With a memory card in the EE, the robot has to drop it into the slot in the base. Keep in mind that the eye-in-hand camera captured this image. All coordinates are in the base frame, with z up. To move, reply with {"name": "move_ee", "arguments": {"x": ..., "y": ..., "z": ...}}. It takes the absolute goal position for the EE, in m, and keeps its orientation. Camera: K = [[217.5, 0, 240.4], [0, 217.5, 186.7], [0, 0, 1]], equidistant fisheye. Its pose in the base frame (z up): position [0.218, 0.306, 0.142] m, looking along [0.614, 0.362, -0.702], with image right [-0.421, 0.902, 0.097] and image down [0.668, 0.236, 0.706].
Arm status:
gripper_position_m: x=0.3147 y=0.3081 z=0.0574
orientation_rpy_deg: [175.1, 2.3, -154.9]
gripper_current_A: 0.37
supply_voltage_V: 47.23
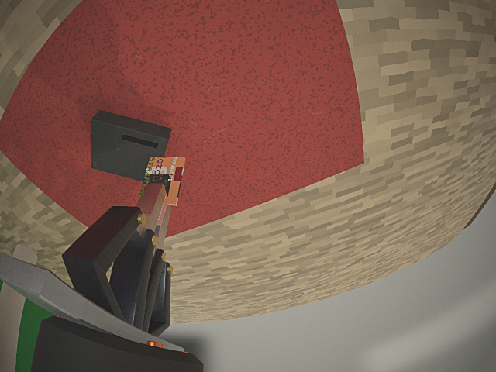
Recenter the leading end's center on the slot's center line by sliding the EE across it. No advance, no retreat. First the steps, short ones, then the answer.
Now at x=0.3147 y=0.3081 z=0.0574
Move by x=0.0036 y=-0.0222 z=0.0000
x: 0.3147 + 0.0036 = 0.3183
y: 0.3081 - 0.0222 = 0.2859
z: 0.0574 + 0.0000 = 0.0574
=> {"name": "move_ee", "arguments": {"x": 0.3183, "y": 0.2859, "z": 0.0574}}

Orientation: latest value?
[175.1, 2.3, -154.9]

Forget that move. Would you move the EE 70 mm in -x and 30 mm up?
{"name": "move_ee", "arguments": {"x": 0.2447, "y": 0.3081, "z": 0.0874}}
